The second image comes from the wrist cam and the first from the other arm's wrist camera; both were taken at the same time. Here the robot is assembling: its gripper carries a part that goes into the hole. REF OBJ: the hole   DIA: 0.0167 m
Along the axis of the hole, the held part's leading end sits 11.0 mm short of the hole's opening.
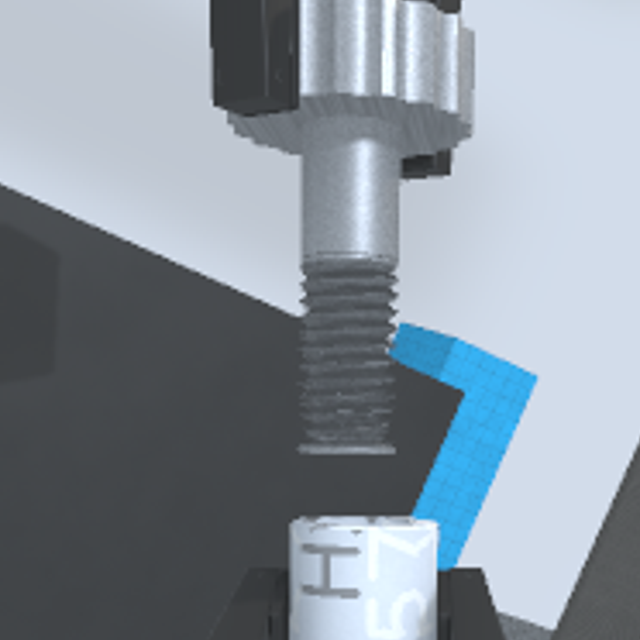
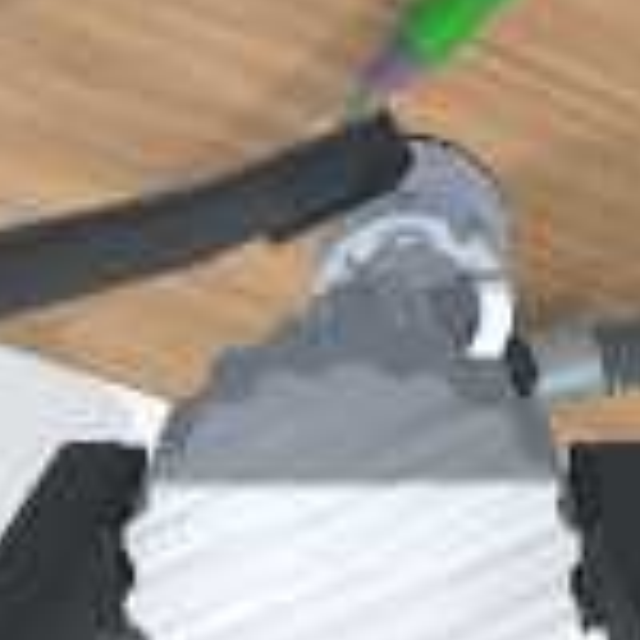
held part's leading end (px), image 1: [347, 453]
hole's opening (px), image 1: [364, 521]
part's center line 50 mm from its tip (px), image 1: [351, 135]
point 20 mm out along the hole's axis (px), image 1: [366, 397]
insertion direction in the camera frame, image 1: [-0.02, 1.00, 0.05]
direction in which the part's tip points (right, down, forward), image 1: [-0.02, 1.00, 0.04]
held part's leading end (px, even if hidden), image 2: [371, 335]
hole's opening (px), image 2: [411, 312]
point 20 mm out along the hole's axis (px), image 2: [408, 369]
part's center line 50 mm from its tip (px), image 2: [358, 508]
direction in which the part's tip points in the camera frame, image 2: [-0.01, -0.30, 0.95]
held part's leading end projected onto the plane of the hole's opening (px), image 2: [374, 305]
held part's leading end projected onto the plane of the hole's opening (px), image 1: [345, 522]
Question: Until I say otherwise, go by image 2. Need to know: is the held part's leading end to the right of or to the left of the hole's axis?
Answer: left
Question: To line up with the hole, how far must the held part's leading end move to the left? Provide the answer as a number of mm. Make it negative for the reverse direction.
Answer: -4
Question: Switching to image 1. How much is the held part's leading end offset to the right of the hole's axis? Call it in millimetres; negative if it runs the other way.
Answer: -3
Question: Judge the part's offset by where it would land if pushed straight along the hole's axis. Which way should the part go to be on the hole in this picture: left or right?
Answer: right
